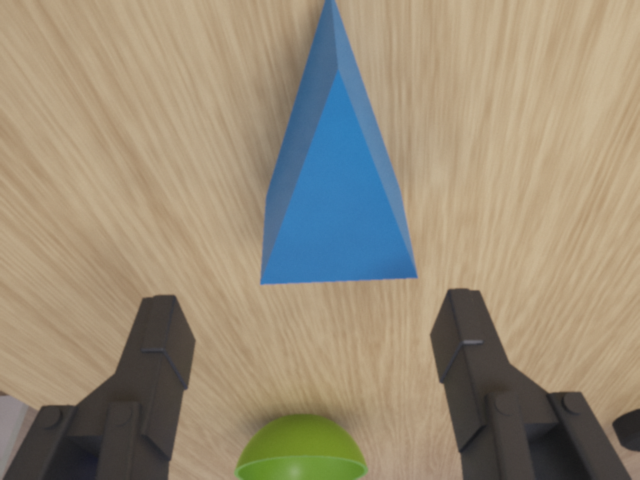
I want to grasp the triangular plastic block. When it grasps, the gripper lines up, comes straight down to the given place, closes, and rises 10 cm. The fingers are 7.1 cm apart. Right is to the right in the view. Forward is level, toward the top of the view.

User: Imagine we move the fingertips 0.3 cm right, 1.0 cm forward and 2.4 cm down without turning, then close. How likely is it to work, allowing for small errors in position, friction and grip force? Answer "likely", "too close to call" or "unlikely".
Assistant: too close to call

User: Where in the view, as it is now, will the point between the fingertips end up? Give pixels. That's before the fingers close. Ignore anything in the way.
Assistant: (320, 227)

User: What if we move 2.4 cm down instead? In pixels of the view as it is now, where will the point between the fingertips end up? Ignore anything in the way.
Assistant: (311, 249)

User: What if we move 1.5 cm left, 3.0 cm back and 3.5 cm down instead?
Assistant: (273, 276)

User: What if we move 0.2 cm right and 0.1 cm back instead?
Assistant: (320, 318)

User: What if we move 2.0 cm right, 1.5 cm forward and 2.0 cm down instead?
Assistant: (381, 224)

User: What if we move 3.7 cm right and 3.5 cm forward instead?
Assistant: (476, 232)

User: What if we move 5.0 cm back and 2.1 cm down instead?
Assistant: (313, 333)

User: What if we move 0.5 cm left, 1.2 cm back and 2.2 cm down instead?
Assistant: (297, 275)

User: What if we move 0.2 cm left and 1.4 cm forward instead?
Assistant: (303, 288)
